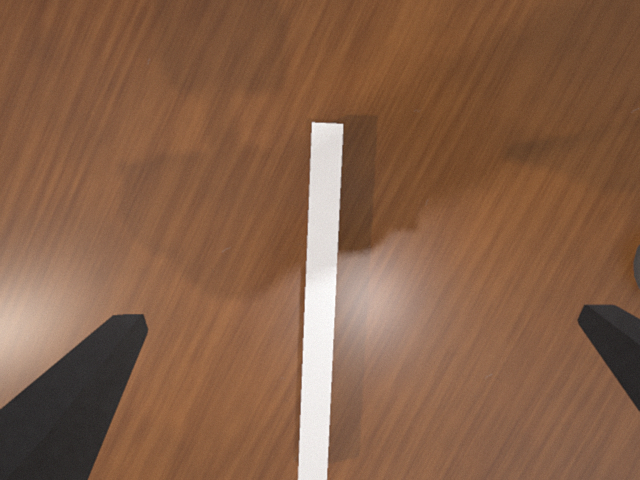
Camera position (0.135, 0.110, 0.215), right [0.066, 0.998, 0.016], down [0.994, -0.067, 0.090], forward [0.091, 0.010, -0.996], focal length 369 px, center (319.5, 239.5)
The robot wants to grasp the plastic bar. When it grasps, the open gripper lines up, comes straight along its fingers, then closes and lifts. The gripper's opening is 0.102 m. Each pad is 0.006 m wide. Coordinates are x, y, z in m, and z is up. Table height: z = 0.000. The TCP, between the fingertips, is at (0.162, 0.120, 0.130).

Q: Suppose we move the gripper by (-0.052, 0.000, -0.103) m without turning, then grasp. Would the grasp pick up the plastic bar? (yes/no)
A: no

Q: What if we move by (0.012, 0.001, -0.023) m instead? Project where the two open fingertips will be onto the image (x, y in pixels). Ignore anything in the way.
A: (189, 335) and (530, 328)

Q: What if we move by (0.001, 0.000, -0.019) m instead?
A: (176, 303) and (533, 296)
